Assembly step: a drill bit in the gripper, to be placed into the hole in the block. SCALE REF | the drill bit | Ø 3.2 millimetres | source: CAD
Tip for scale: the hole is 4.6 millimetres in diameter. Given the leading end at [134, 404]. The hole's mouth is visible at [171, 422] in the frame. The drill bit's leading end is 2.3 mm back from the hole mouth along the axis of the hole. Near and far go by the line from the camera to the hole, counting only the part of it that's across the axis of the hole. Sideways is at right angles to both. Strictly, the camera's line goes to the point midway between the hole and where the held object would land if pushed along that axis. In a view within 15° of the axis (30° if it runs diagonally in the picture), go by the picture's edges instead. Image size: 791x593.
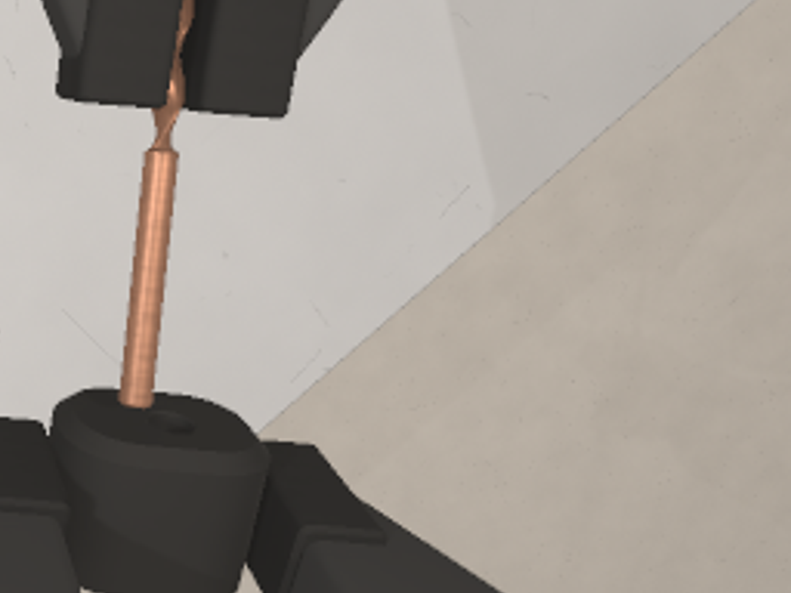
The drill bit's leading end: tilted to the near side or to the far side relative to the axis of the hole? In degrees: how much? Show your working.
If it were straight, the drill bit would be seen about 66° from end-on
It's seen about 77° from end-on
Its back end leans 77 - 66 = 11° to the far side, so its leading end points to the near side
Final answer: Near side, 11 degrees

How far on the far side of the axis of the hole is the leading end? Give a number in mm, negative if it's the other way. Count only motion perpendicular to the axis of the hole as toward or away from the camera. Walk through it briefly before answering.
Leading end at [134, 404], hole at [171, 422]
Gap along the axis ≈ 2.3 mm
Pushed straight in, it lands at [131, 425]
Its miss has a component of 12.5 px to the near side
Scale that way ≈ 4.13 px/mm
Offset = 12.5 / 4.13 = 3.0 mm
Final answer: -3.0

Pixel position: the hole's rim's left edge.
[148, 416]

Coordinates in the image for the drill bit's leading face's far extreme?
[136, 401]

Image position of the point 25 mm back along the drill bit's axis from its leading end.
[161, 155]

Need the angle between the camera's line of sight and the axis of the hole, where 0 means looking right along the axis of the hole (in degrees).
66 degrees

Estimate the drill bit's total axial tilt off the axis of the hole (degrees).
12 degrees
